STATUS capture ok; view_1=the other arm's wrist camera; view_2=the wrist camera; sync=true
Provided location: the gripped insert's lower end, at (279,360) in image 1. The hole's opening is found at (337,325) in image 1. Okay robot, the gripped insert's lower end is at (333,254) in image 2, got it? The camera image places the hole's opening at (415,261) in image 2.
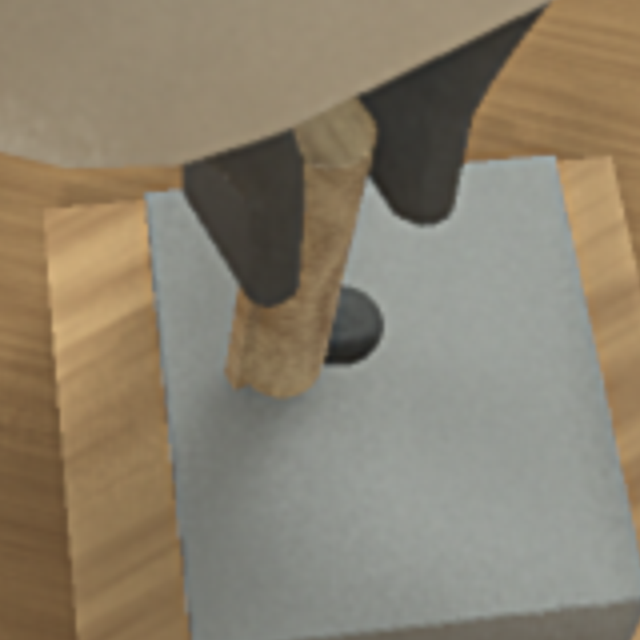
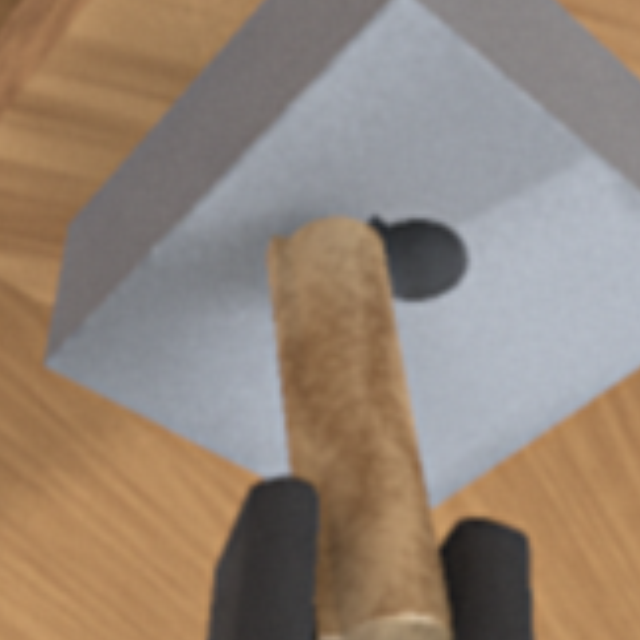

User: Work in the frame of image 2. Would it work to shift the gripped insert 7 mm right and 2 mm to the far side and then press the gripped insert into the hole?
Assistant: Not yet. Tilt the gripped insert's back end 6 degrees left, pivoting on its tip. Turn it 23 degrees clockwise, as seen from its back end. Then make that move, and slide it straight in.
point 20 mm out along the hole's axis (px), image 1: (344,222)
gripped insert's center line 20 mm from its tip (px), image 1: (302,249)
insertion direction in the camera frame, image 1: [-0.06, 0.48, 0.88]
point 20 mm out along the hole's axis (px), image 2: (425,439)
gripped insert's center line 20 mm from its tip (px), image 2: (361,437)
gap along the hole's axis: 1 mm
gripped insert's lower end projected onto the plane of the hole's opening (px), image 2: (333,249)
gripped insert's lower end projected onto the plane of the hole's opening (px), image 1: (279,363)
